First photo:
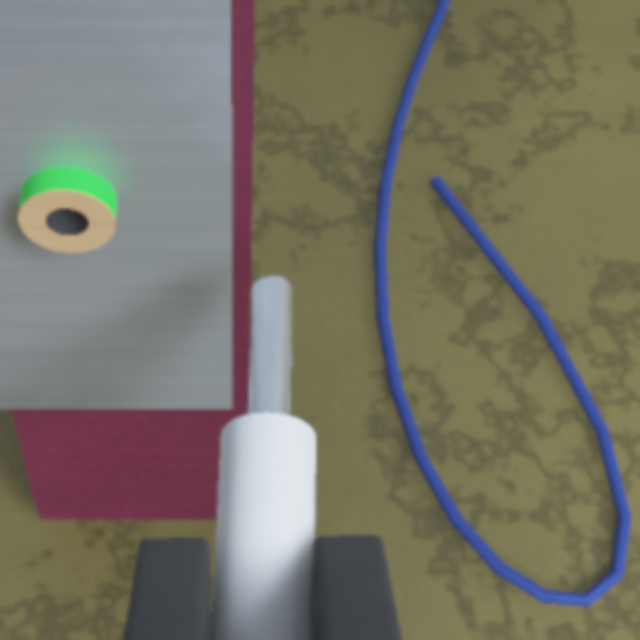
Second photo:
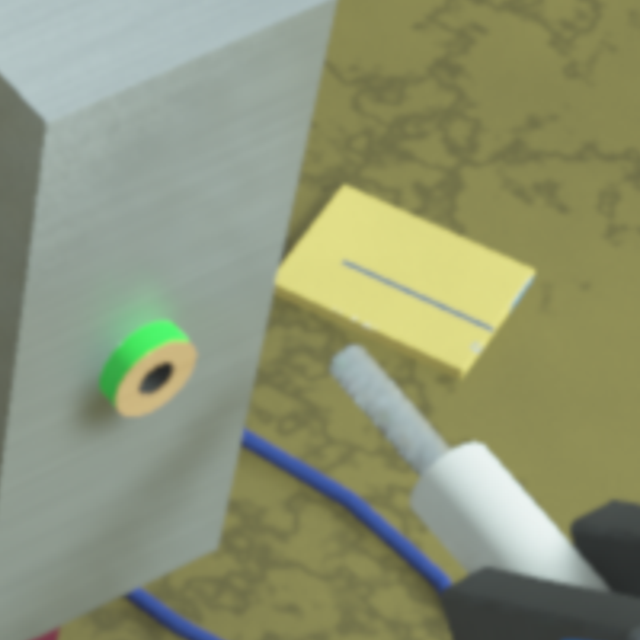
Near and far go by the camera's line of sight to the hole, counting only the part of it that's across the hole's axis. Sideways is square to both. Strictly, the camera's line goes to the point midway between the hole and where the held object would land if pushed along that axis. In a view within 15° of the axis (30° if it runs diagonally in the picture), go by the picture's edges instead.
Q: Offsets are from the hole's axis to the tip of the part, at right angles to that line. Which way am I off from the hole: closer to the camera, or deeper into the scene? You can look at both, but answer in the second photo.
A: Deeper into the scene.

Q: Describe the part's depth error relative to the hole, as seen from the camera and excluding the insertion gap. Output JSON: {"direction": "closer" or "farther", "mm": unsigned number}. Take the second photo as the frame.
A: {"direction": "farther", "mm": 14.8}

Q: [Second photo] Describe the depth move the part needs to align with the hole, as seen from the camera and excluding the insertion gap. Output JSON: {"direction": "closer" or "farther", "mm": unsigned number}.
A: {"direction": "closer", "mm": 14.8}

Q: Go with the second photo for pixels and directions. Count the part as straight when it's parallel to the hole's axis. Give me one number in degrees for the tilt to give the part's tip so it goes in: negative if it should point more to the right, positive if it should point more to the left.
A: +2°

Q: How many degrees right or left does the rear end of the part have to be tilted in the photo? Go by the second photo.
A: 2° right.

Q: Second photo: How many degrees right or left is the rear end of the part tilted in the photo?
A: 2° left.

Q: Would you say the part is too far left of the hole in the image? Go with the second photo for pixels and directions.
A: No

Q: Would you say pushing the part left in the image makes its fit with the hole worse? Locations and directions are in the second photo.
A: No
